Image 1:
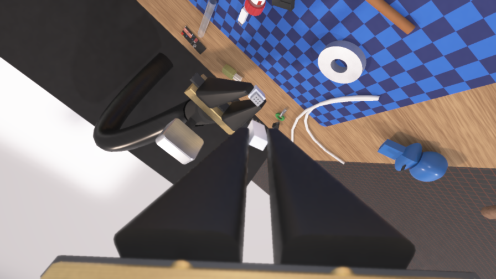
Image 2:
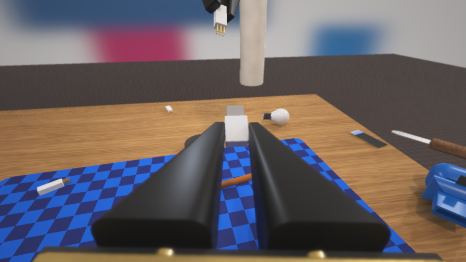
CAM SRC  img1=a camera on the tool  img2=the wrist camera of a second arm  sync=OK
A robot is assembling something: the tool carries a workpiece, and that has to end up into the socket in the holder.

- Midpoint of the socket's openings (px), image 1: (257, 100)
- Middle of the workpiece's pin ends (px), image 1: (255, 122)
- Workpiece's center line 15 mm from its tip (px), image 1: (256, 132)
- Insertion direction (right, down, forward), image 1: [0.01, -0.47, 0.88]
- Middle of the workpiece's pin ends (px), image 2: (220, 33)
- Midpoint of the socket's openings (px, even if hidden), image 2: (234, 108)
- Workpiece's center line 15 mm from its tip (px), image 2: (220, 19)
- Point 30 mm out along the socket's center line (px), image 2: (232, 69)
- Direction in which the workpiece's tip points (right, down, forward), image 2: [0.03, 0.91, -0.40]
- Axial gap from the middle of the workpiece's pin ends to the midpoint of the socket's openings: 65 mm
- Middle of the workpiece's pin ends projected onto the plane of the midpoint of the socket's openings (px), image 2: (223, 109)
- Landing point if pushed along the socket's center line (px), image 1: (253, 93)
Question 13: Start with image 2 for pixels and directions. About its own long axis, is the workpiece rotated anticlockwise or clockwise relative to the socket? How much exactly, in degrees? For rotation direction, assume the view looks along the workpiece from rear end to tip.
Unclear from this view: somewhere between 3° anticlockwise and 40° anticlockwise. A closer look or another angle would help.
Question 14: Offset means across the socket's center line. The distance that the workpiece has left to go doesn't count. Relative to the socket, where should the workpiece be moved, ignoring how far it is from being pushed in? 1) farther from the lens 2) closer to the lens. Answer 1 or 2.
2
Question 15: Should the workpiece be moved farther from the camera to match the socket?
No
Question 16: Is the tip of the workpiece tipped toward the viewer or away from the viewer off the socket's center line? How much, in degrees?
2° toward
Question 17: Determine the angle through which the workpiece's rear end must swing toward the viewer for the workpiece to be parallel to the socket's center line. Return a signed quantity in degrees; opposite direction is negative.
2
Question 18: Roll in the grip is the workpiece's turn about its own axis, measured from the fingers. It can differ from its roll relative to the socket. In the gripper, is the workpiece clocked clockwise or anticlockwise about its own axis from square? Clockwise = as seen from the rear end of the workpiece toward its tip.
Clockwise
